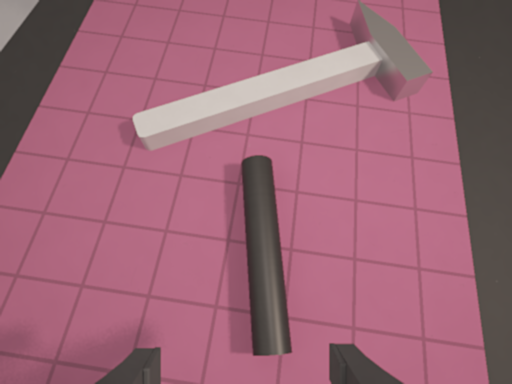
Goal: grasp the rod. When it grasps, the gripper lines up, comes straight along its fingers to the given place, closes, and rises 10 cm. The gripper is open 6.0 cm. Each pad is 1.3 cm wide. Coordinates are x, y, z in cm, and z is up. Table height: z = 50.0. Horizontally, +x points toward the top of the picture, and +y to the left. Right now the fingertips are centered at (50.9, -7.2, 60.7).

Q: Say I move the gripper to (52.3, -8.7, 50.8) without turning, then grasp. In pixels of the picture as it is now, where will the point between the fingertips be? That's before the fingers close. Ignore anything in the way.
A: (268, 326)

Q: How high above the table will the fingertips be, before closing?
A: 0.8 cm

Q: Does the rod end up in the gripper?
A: Yes.

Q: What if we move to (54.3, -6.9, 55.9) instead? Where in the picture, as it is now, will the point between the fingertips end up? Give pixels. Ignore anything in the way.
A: (240, 284)

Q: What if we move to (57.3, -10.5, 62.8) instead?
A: (334, 178)

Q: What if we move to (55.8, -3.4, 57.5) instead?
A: (172, 250)

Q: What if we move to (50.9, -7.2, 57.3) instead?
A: (245, 356)

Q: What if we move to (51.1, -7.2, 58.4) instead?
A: (245, 354)
